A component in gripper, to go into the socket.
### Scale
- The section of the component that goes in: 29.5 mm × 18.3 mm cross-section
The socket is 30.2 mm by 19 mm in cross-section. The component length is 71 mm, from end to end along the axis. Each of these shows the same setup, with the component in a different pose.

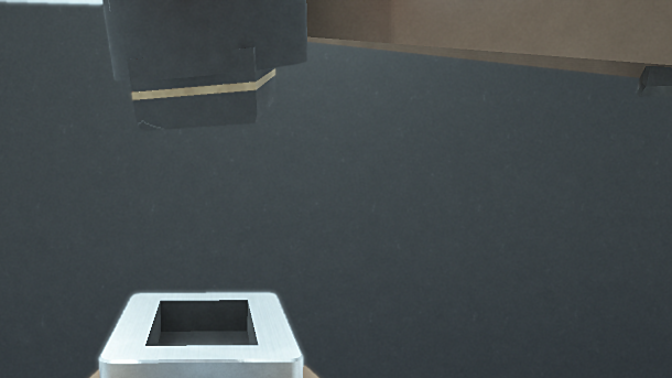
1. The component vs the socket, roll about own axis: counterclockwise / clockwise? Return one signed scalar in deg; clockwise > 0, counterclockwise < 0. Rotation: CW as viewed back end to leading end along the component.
+11.4
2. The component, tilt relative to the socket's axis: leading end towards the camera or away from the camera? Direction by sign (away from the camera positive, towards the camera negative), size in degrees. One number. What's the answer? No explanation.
+9.0
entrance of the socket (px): (203, 319)
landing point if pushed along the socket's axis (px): (215, 323)
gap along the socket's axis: 3.7 cm

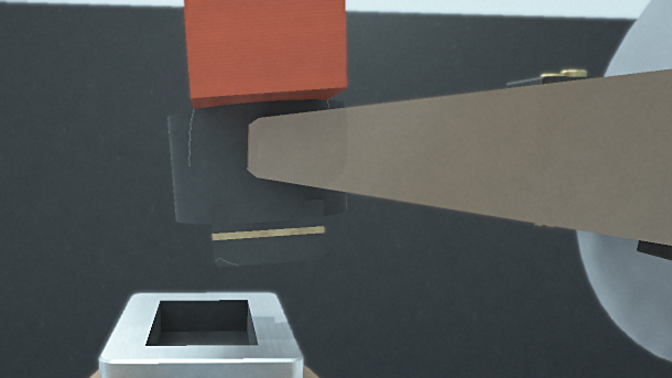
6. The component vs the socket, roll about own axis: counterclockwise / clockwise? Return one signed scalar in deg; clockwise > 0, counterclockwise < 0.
0.0
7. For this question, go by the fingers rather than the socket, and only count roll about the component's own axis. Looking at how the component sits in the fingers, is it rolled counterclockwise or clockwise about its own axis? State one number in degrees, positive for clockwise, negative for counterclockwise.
-0.1
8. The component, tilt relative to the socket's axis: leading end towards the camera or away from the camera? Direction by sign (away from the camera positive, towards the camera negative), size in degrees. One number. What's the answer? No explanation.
-2.1
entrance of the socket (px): (203, 319)
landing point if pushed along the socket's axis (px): (261, 315)
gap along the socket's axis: 1.3 cm

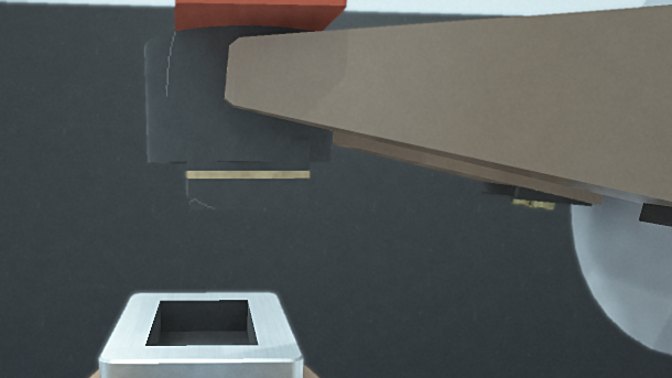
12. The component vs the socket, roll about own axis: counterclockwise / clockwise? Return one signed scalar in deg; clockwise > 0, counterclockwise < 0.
-3.2
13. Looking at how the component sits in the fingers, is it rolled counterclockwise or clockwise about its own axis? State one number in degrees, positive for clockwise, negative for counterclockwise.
-3.2
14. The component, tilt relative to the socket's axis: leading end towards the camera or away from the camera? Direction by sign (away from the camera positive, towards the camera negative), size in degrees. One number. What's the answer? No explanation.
-2.4
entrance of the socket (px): (203, 319)
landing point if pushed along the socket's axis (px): (238, 324)
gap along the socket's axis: 2.2 cm
